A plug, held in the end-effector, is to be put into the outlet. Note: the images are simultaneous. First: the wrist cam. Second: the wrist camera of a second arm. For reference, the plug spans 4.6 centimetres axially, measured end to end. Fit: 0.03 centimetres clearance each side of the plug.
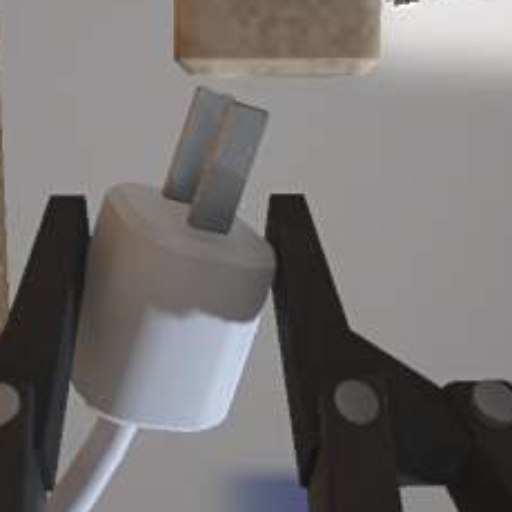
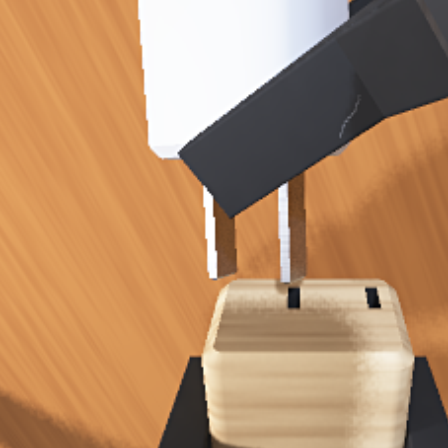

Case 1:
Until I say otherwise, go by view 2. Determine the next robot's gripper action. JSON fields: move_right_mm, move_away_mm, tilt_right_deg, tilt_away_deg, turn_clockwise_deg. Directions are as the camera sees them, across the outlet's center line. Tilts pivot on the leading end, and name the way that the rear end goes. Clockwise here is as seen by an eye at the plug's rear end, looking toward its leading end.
{"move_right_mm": 11.9, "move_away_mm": -0.9, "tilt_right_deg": 1, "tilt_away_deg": -19, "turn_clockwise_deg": -23}

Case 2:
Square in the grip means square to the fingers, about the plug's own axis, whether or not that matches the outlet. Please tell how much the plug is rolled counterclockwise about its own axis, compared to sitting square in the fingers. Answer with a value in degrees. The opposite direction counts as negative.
-18.8
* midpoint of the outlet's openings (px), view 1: x=238, y=75
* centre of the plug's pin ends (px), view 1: x=232, y=97
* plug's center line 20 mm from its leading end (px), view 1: x=189, y=222
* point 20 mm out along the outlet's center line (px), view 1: x=237, y=227
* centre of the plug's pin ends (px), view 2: x=258, y=278
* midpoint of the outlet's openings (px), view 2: x=333, y=298
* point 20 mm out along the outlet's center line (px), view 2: x=336, y=177
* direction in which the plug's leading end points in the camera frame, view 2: [0.03, 0.98, 0.19]
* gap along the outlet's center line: 3.2 mm
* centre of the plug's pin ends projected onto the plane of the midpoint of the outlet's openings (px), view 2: x=259, y=296
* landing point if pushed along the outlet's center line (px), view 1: x=232, y=76
